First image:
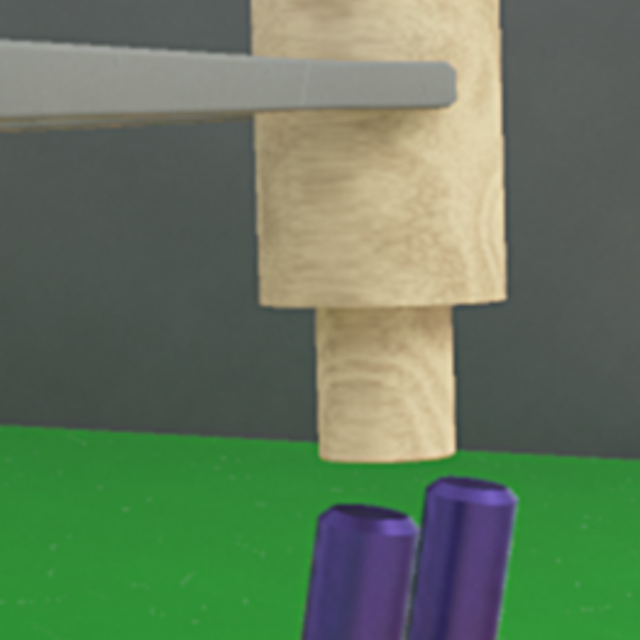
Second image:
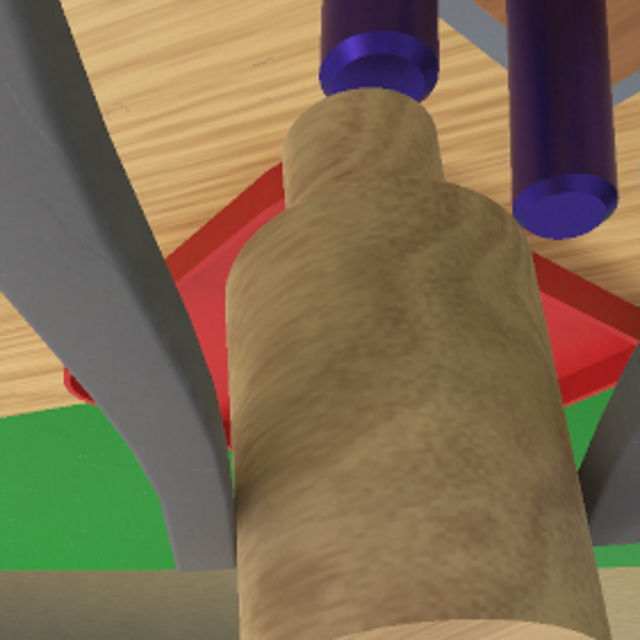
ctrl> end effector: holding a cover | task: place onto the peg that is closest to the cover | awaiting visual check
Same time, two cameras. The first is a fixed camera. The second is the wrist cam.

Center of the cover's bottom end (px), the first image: (387, 454)
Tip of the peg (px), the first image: (369, 511)
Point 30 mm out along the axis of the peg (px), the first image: (396, 322)
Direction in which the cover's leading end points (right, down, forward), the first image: [0.02, 1.00, 0.06]
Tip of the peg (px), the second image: (378, 87)
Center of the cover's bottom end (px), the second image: (358, 150)
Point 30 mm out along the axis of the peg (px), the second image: (375, 280)
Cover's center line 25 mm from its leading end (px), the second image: (377, 298)
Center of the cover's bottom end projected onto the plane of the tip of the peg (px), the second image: (360, 91)
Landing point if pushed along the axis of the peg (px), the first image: (378, 515)
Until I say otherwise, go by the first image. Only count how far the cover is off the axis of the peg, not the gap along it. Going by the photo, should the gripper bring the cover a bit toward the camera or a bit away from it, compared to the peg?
A bit away from the camera, 2.1 mm.
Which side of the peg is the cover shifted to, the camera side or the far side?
The camera side, 2.1 mm.
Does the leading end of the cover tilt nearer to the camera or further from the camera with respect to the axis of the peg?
Nearer
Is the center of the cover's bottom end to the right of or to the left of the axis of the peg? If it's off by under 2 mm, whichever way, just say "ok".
ok
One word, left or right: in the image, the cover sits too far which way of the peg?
right
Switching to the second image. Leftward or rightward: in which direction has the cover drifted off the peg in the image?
Leftward
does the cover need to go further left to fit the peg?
no
